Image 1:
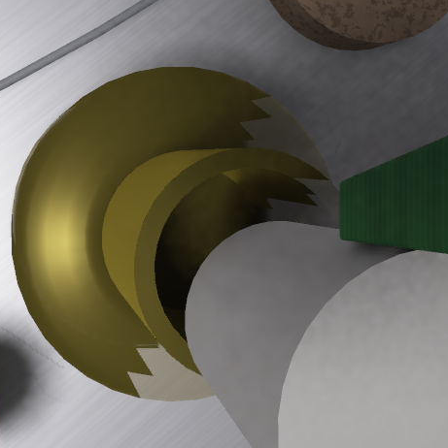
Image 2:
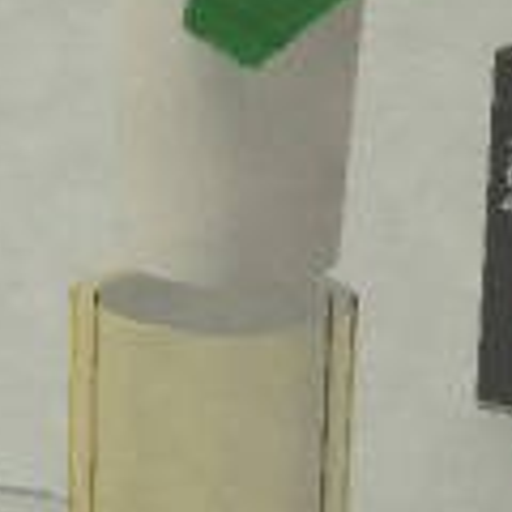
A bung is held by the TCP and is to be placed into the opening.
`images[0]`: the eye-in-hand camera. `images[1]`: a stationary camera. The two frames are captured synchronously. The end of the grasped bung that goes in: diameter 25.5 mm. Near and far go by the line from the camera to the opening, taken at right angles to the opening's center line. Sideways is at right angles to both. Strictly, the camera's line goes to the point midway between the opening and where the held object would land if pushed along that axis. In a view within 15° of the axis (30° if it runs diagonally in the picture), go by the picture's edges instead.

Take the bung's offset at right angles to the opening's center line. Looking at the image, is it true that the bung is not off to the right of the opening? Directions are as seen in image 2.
No

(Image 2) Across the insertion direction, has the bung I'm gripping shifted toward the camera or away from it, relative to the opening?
It has shifted toward the camera.

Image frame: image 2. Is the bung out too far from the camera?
No
